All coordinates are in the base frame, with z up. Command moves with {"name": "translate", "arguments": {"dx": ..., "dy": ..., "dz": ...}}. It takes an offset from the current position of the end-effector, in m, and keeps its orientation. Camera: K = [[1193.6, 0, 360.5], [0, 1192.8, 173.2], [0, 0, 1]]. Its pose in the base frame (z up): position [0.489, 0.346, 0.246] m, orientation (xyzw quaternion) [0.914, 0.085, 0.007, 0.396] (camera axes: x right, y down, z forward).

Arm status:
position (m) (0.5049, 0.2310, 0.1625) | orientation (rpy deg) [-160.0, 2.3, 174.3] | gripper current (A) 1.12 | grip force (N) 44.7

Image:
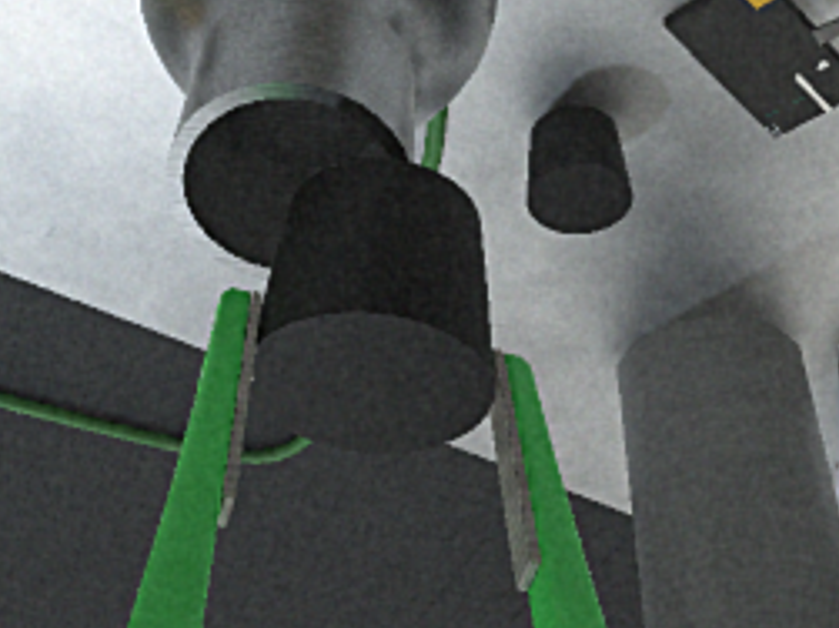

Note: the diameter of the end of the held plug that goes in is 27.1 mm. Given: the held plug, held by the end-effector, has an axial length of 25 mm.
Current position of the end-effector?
(0.5049, 0.2310, 0.1625)
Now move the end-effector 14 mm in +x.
{"name": "translate", "arguments": {"dx": 0.0140, "dy": 0.0000, "dz": 0.0000}}
